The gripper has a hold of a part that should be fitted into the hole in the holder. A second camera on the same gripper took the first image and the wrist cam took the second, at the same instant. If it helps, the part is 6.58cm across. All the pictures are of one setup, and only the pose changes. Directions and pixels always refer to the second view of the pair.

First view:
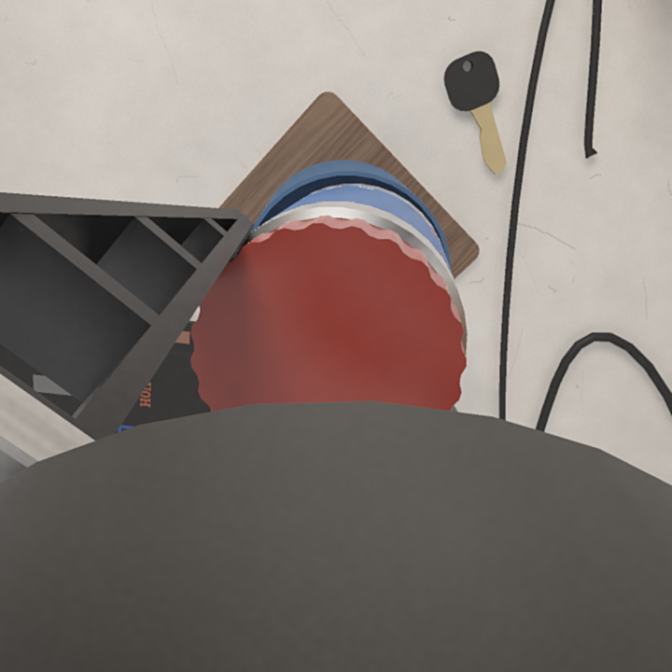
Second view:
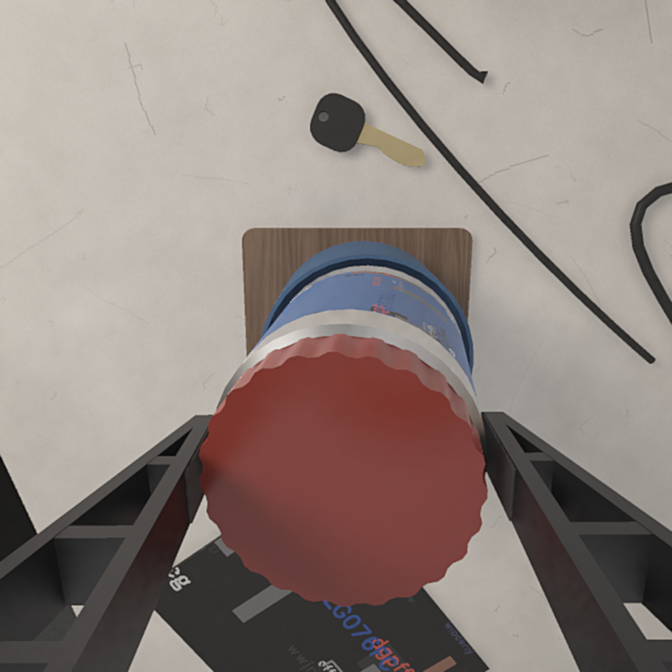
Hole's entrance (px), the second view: [365, 361]

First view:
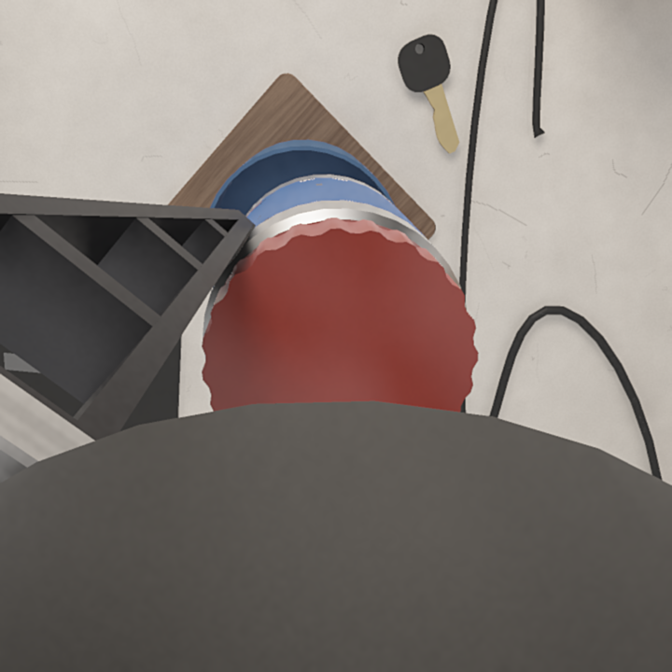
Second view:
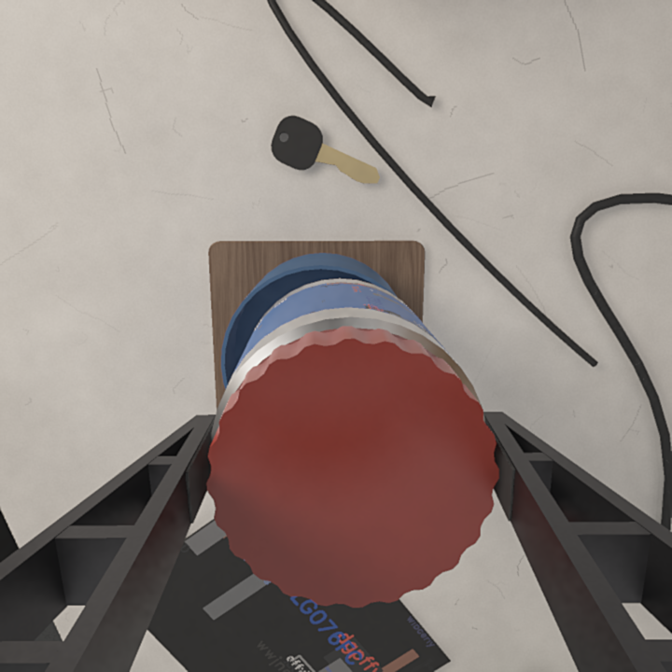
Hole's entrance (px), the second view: [321, 365]
